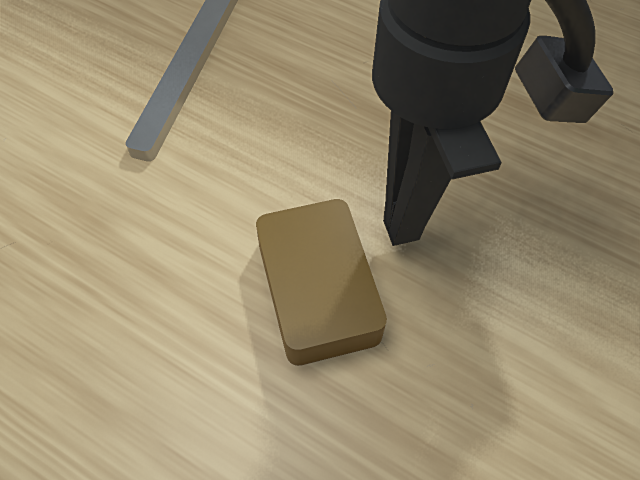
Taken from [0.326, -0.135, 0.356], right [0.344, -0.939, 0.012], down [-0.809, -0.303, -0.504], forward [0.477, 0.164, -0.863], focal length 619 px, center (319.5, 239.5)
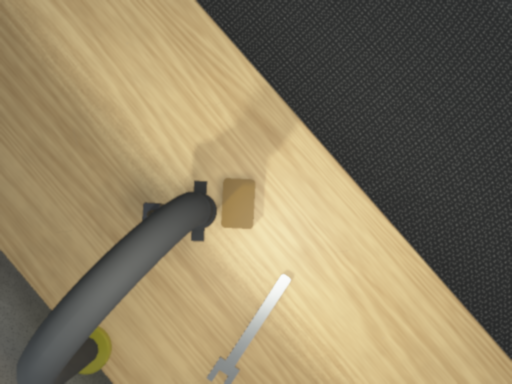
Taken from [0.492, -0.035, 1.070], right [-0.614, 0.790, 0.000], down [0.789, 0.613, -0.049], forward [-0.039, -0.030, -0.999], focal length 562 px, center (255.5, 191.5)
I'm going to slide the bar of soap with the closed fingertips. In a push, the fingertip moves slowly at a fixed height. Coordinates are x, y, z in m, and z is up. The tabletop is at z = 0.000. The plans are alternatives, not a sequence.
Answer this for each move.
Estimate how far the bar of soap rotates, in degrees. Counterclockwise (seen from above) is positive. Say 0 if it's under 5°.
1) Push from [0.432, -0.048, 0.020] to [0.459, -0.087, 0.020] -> 22
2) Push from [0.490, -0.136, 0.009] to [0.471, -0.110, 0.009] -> -18
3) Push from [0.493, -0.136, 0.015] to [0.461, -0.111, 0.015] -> -25
